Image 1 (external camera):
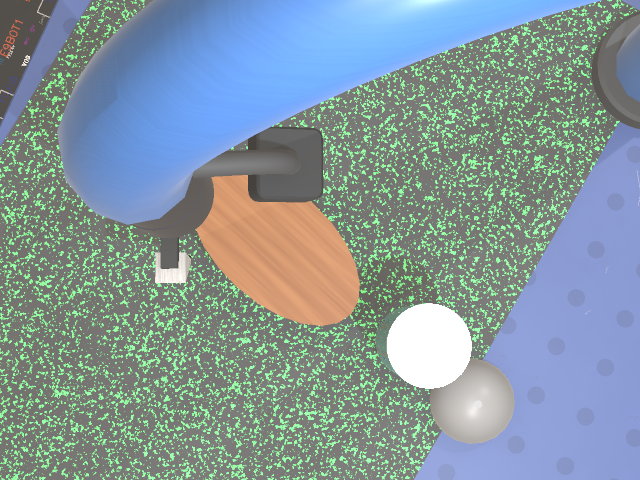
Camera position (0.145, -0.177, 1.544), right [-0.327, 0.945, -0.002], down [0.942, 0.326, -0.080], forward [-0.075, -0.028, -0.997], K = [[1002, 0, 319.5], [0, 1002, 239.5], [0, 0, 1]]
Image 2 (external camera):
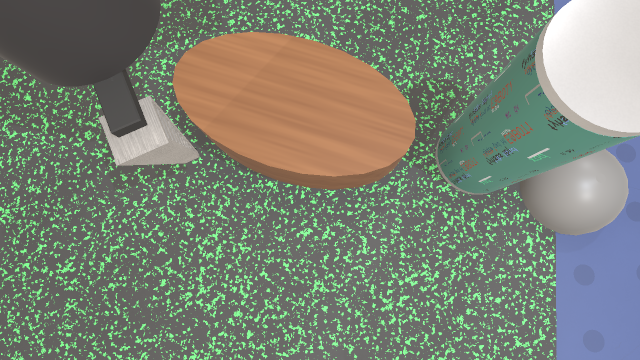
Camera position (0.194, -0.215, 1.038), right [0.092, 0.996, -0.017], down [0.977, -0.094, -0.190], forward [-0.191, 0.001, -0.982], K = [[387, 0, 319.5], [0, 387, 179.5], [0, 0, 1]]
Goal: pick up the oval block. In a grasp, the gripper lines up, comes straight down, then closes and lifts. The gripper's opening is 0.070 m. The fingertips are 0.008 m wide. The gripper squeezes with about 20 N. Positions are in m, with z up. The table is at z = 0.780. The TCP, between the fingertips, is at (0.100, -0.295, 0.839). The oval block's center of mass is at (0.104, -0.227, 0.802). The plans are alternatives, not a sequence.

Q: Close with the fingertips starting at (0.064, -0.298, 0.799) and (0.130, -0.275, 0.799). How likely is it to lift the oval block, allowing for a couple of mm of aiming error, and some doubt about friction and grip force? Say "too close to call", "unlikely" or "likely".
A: unlikely

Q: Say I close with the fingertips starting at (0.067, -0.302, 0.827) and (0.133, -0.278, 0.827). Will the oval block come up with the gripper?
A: No
